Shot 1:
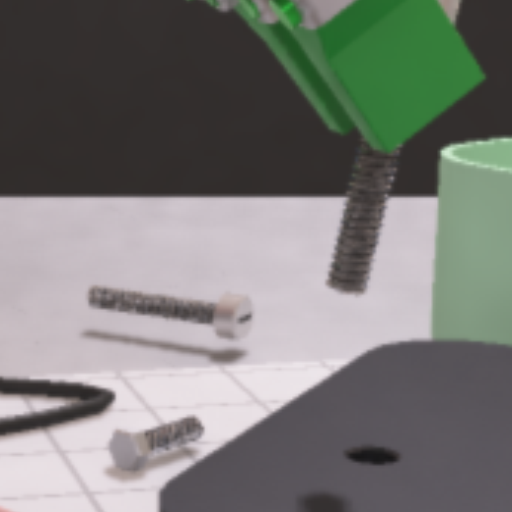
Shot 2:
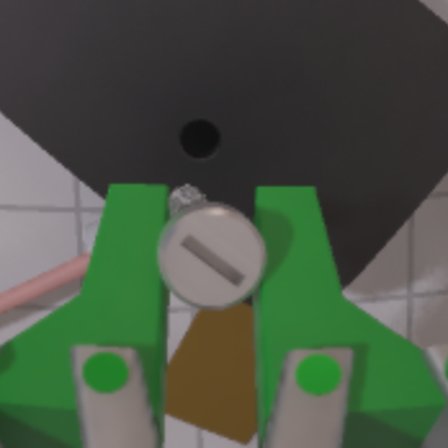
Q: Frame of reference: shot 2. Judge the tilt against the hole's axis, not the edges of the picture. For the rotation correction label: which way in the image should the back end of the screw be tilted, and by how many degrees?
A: Left, 5.2°

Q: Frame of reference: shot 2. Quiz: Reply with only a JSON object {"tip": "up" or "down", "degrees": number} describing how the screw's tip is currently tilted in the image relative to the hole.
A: {"tip": "down", "degrees": 9.1}

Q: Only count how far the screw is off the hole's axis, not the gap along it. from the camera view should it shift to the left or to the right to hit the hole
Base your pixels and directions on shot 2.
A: to the right

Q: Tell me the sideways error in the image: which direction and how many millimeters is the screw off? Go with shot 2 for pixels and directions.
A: Left, 2 mm

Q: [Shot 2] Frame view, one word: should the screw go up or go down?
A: up

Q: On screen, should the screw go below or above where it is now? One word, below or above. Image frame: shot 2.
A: above

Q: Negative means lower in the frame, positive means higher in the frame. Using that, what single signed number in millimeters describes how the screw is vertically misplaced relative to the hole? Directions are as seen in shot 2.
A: -5 mm
